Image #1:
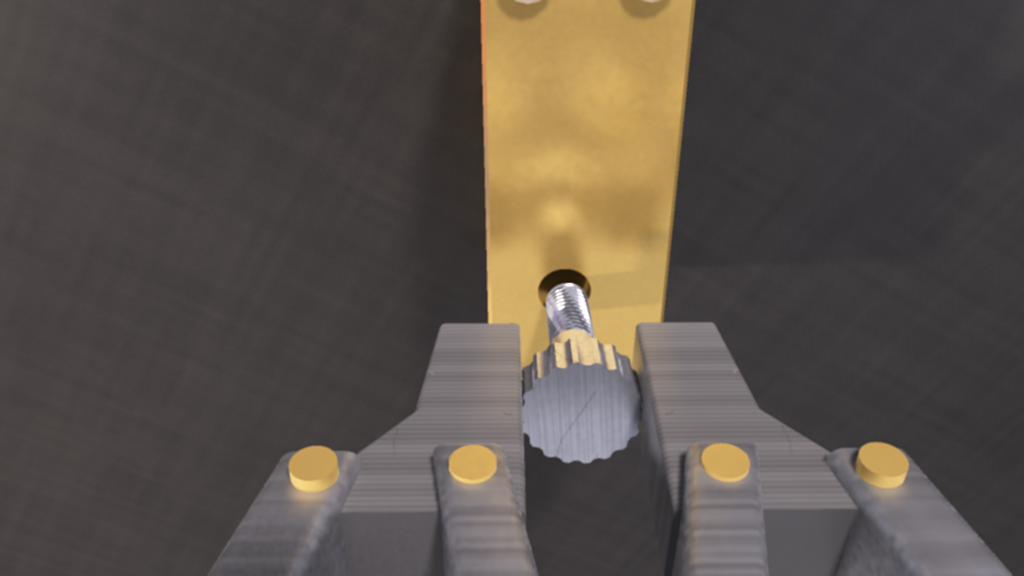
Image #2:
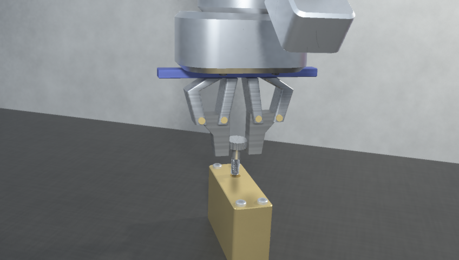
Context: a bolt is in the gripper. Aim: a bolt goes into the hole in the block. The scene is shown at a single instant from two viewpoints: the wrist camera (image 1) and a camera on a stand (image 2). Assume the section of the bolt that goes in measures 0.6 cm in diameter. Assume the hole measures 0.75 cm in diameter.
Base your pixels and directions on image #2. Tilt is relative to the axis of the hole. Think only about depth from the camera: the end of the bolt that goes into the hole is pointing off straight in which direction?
Away from the camera
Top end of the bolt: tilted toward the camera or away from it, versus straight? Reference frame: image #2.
Toward
